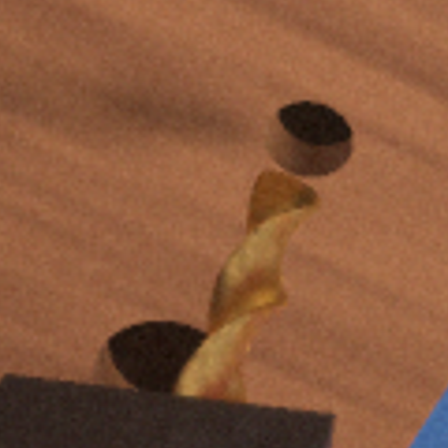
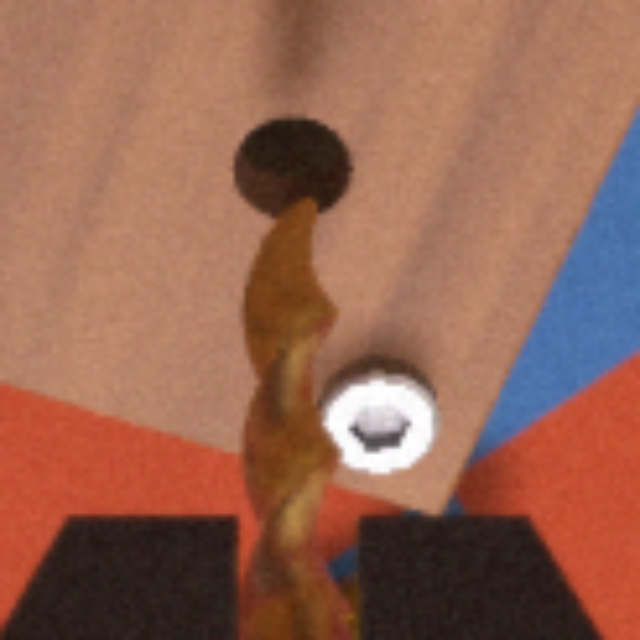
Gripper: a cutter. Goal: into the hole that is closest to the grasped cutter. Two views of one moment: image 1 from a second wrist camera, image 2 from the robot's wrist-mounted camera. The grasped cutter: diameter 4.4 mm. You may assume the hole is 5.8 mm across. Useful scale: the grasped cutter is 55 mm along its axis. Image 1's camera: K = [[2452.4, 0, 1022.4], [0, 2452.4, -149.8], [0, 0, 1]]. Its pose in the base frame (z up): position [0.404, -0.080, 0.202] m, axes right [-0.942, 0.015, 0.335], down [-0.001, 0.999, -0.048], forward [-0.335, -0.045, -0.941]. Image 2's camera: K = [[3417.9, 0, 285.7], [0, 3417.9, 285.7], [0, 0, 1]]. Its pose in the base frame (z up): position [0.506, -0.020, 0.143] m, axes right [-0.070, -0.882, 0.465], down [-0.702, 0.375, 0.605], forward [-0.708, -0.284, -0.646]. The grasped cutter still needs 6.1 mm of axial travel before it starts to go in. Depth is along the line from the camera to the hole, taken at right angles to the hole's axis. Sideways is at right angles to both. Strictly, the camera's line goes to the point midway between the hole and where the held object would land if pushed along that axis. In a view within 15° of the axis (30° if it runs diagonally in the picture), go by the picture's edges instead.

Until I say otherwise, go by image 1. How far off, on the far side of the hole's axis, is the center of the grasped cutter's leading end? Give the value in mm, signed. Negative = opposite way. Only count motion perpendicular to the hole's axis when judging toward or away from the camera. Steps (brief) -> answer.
Image 1: leading end at (290, 190), hole at (308, 139)
Image 2: leading end at (290, 234), hole at (292, 169)
Let g be the gap along the axis, d the offset away from image 1's camera, and s the offset to the right in image 1
s ≈ 0.0 mm
In image 1 it looks 3.3 mm out along the axis: 0.53 g + 0.85 d = 3.3
In image 2 it looks -0.1 mm across the axis (right is positive): -0.98 d - 0.2 s = -0.1
Solving: g = 6.1 mm, d = 0.1 mm
So: +0.1
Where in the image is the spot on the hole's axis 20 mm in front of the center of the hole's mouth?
(245, 313)
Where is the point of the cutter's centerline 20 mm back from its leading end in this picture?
(221, 375)
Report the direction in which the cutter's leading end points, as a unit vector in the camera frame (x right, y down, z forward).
[-0.08, -0.39, 0.92]
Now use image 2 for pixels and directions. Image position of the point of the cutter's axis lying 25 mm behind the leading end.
(294, 554)
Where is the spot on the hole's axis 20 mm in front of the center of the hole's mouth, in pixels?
(293, 401)
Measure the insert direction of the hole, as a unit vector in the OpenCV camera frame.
[0.00, -0.53, 0.85]
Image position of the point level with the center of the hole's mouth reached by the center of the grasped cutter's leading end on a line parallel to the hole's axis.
(290, 168)
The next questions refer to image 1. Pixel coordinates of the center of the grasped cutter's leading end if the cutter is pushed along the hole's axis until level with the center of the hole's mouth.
(308, 141)
